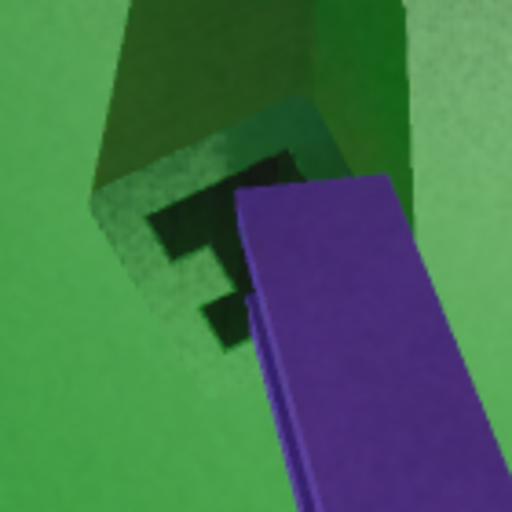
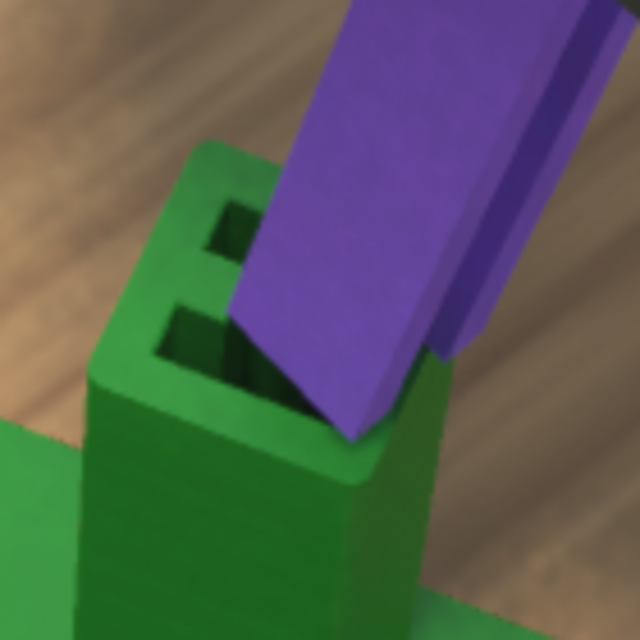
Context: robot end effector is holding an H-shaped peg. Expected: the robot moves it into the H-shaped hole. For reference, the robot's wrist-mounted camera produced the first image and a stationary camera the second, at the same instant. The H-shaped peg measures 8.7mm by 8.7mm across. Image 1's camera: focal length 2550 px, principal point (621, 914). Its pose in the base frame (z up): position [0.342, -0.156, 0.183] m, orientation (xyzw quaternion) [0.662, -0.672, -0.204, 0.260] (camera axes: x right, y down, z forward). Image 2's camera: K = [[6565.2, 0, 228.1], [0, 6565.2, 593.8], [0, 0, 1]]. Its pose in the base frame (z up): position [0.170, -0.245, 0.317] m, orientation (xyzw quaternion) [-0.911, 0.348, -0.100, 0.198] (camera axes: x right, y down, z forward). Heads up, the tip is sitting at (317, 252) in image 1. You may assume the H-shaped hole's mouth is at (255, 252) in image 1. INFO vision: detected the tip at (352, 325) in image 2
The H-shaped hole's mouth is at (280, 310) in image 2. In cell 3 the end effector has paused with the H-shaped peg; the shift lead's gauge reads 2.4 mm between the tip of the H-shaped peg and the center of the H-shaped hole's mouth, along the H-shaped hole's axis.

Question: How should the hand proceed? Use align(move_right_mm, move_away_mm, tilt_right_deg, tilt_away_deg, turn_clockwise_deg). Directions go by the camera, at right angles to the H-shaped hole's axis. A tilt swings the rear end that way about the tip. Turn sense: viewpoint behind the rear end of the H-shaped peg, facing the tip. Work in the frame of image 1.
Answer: align(-3.5, 1.5, -8, 2, -23)

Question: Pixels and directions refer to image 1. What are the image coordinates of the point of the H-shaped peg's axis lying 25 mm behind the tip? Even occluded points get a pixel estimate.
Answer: (381, 446)

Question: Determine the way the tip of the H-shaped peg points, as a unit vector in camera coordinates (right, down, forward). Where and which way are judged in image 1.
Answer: [-0.22, -0.59, 0.78]

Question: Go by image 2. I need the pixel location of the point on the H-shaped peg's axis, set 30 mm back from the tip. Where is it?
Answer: (473, 60)

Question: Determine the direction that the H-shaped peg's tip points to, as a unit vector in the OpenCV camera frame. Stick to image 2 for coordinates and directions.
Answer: [-0.16, 0.34, 0.93]

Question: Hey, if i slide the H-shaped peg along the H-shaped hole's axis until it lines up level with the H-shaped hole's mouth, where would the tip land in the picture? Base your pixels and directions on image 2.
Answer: (349, 348)

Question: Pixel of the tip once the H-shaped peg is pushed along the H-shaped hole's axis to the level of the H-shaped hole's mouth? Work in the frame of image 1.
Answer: (318, 234)

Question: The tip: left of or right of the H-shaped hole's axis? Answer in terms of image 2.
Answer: Right

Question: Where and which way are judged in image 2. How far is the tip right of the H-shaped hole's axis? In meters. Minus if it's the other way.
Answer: 0.0035

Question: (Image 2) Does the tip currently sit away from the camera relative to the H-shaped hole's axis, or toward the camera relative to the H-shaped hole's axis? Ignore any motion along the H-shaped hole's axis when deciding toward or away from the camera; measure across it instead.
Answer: Toward

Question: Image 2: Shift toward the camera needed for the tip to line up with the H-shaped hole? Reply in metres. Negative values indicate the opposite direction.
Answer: -0.0016
